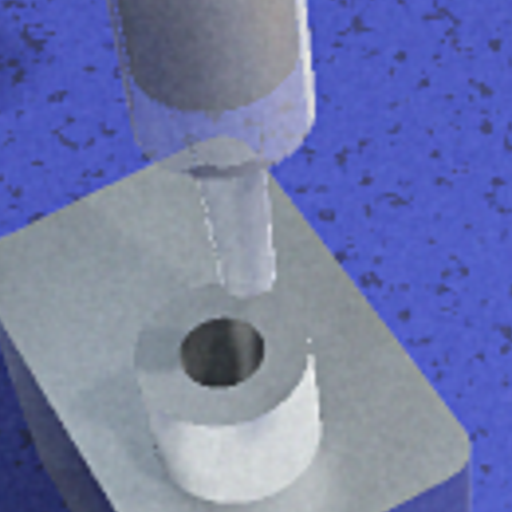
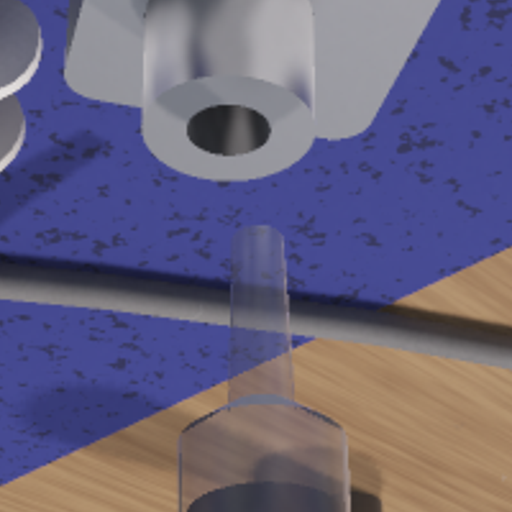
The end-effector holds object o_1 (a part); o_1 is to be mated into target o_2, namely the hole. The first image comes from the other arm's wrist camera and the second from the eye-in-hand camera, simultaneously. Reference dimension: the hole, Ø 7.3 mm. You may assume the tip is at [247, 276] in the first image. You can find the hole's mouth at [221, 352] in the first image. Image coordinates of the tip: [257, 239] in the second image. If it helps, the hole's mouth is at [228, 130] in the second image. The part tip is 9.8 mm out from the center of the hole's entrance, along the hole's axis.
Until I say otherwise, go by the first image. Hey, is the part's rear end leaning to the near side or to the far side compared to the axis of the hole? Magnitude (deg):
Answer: Far side, 1°
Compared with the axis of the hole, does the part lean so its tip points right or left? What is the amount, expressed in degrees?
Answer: 0°
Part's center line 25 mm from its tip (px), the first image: [214, 54]
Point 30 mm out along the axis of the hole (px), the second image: [226, 445]
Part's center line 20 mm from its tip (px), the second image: [262, 452]
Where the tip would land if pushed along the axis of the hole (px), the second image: [257, 144]
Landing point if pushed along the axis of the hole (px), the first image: [259, 347]
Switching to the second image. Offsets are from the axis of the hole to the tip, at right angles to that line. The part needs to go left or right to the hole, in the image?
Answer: Left
